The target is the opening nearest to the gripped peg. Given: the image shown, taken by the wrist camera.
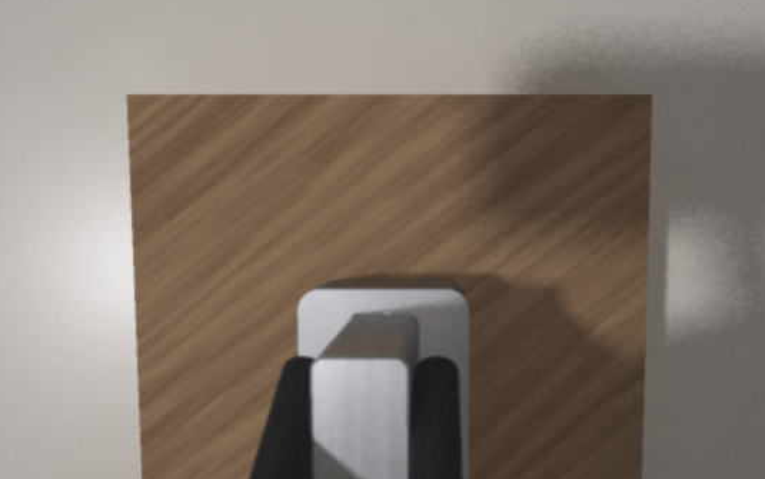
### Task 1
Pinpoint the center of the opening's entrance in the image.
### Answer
(384, 364)
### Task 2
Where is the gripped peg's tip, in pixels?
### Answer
(383, 366)
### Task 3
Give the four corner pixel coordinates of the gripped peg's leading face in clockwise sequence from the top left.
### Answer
(350, 316), (416, 316), (417, 416), (351, 416)
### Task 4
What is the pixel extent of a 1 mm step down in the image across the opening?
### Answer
4.6
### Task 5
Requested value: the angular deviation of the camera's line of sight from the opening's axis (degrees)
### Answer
14
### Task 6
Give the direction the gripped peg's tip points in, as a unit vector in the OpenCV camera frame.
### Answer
[0.00, -0.09, 1.00]
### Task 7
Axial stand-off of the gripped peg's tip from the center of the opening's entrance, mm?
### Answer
Unclear from nearly end-on: probably 0 to 15 mm. A look from the side would help.
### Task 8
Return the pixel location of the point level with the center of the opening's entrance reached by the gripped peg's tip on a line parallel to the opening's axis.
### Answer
(384, 364)
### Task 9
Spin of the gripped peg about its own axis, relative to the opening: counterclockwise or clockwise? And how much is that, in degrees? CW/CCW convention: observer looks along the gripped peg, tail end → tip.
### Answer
0 degrees
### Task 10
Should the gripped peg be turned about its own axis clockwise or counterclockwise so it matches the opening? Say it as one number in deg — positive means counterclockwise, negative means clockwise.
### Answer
0
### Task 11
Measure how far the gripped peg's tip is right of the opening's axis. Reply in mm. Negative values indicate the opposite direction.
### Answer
0
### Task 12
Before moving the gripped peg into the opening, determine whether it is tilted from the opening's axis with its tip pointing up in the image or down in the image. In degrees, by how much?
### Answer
0 degrees
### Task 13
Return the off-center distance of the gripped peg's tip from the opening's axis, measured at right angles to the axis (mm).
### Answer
0
